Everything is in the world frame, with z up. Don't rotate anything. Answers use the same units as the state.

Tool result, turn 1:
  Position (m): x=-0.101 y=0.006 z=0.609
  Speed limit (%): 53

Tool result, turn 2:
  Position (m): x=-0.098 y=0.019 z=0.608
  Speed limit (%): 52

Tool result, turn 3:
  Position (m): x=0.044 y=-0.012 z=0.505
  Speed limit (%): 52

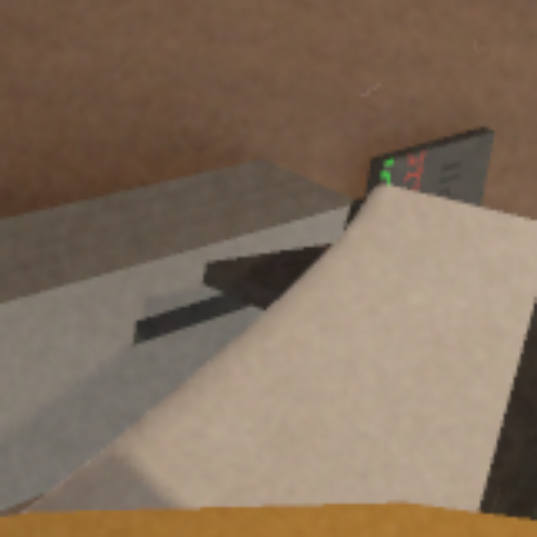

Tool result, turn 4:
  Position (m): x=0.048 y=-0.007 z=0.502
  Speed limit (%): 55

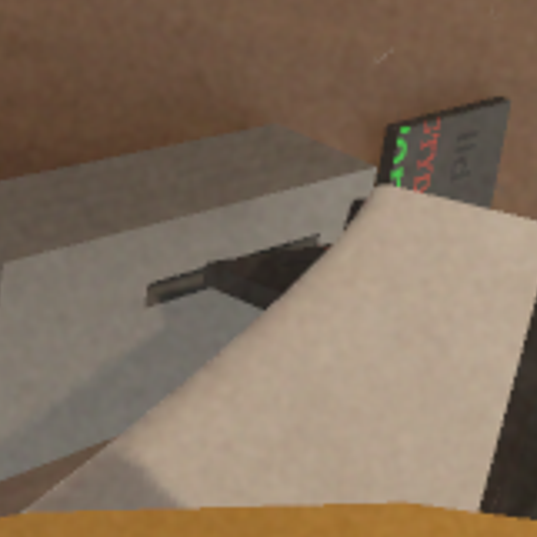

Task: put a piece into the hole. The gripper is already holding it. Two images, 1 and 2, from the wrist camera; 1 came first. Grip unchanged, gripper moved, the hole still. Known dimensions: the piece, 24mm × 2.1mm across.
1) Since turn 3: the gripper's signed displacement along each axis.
x=0.004 y=0.005 z=-0.003
